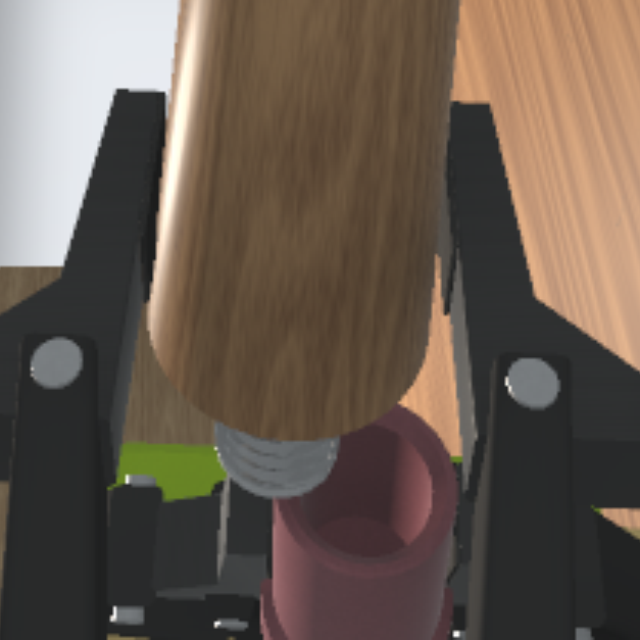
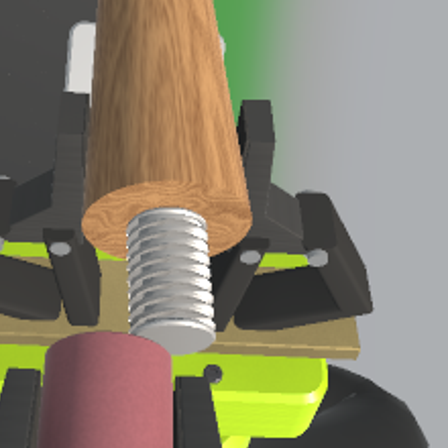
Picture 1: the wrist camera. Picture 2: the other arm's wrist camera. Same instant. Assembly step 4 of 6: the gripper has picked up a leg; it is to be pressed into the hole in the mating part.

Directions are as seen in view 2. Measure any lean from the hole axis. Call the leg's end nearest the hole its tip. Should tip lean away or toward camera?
toward

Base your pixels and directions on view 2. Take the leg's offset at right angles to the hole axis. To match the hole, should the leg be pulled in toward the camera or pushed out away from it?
Pushed out

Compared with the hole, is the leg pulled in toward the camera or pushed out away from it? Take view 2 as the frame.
Pulled in

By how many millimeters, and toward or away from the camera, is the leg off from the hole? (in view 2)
2.3 mm toward the camera.

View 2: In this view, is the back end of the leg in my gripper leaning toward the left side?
Yes

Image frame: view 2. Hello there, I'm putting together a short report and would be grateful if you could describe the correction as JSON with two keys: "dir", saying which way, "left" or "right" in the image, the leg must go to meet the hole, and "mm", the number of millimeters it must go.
{"dir": "left", "mm": 11.4}

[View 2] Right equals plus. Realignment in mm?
-11.4 mm

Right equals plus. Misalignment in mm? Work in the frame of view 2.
11.4 mm
